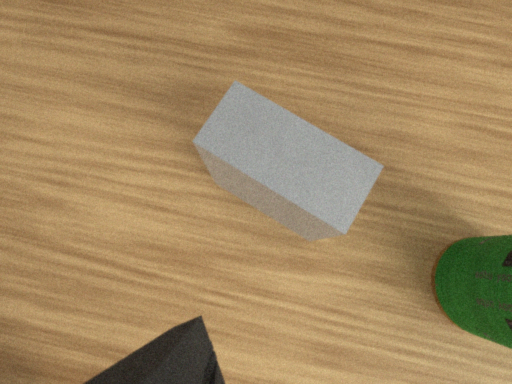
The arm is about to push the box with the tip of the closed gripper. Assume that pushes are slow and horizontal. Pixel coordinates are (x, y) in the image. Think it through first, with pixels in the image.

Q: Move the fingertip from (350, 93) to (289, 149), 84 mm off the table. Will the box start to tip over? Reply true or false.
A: Center of mass: (279, 176)
The push is 84 mm up, and the edge of the base is 19 mm past the center of mass.
Tipping takes table friction over about 0.2, and most tables have more.
Answer: true
